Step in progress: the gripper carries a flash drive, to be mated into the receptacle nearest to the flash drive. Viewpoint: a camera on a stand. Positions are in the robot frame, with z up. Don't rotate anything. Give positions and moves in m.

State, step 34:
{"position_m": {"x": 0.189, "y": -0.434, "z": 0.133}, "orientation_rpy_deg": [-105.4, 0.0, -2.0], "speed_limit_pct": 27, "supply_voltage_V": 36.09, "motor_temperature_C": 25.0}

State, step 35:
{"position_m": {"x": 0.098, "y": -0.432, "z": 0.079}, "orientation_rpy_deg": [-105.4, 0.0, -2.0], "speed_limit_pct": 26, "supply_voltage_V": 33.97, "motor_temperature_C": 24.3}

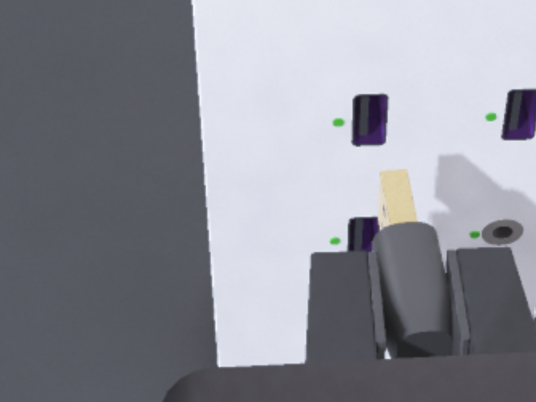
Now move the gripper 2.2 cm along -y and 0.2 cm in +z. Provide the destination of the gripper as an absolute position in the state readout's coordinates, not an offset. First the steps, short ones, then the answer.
Now at {"x": 0.098, "y": -0.432, "z": 0.079}
Move by {"x": 0.000, "y": -0.022, "z": 0.002}
x: 0.098 + 0.000 = 0.098
y: -0.432 - 0.022 = -0.454
z: 0.079 + 0.002 = 0.081
Final answer: {"x": 0.098, "y": -0.454, "z": 0.081}

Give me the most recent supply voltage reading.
33.97 V

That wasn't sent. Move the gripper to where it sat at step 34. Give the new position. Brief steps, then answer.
Now at {"x": 0.098, "y": -0.432, "z": 0.079}
Move by {"x": 0.091, "y": -0.002, "z": 0.054}
x: 0.098 + 0.091 = 0.189
y: -0.432 - 0.002 = -0.434
z: 0.079 + 0.054 = 0.133
Final answer: {"x": 0.189, "y": -0.434, "z": 0.133}
